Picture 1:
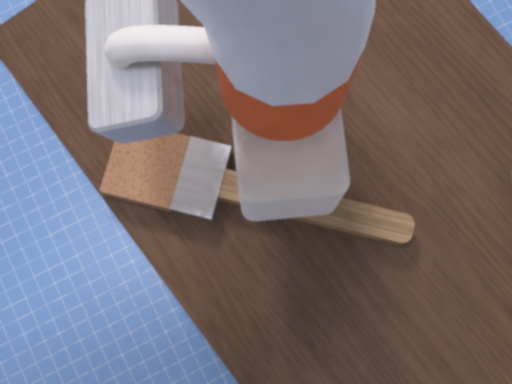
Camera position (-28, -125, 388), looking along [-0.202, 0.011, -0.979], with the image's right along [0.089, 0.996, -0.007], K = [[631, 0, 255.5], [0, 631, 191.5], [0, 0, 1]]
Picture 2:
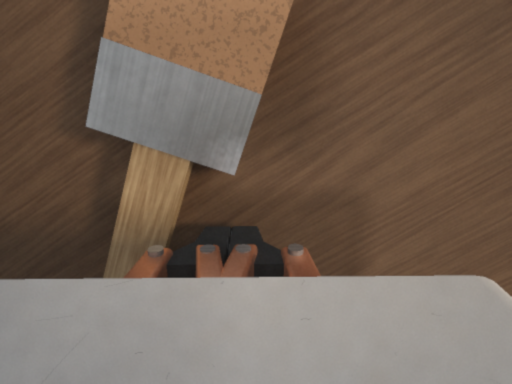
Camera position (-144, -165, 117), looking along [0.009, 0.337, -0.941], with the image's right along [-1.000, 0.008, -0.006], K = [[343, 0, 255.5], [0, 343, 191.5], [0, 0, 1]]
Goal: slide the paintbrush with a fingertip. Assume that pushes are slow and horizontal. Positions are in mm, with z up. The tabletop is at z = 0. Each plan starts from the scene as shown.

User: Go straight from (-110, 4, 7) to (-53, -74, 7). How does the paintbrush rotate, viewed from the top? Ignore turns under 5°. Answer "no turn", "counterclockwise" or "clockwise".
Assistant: clockwise

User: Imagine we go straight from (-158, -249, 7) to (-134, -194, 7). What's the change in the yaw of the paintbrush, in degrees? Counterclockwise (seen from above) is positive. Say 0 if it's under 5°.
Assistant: 0

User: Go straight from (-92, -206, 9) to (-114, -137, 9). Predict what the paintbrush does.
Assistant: It slides, and turns clockwise by about 10° (seen from above).

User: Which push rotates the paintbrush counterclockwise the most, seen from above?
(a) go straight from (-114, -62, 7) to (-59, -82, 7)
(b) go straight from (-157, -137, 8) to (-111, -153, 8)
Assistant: (b)

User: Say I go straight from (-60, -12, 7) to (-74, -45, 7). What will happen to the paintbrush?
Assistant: It slides along with almost no turn.

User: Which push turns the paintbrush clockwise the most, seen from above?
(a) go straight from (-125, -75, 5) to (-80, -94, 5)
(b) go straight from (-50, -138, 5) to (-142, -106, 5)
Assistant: (a)
